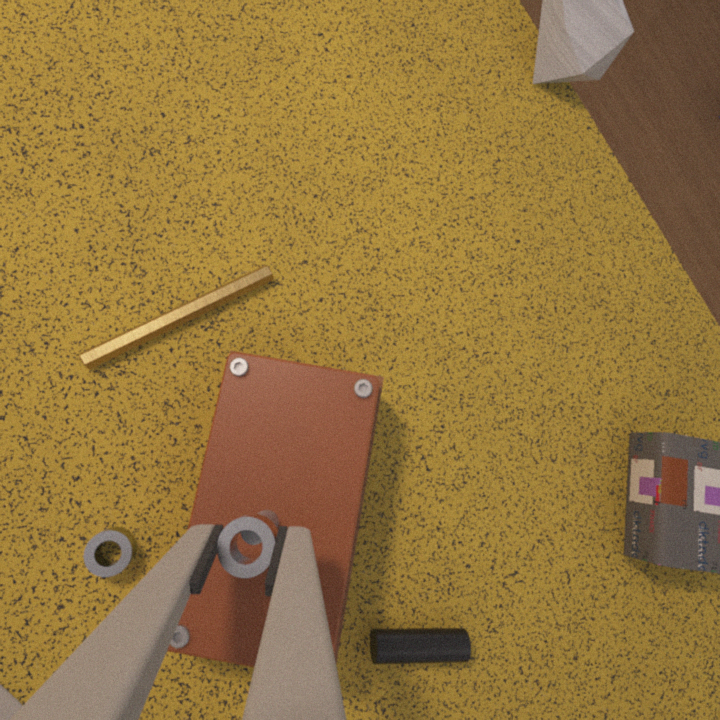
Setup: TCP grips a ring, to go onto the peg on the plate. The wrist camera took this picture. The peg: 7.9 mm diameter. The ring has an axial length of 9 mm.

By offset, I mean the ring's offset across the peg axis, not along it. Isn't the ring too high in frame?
No

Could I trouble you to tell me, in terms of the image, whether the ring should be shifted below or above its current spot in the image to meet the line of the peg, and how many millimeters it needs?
Above, 3.1 mm
